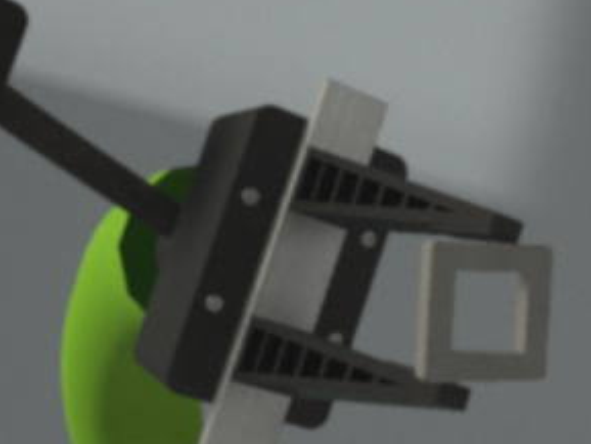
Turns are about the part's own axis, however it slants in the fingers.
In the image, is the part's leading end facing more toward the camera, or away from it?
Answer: Toward
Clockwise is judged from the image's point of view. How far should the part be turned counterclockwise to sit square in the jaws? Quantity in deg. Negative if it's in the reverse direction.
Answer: -16.5
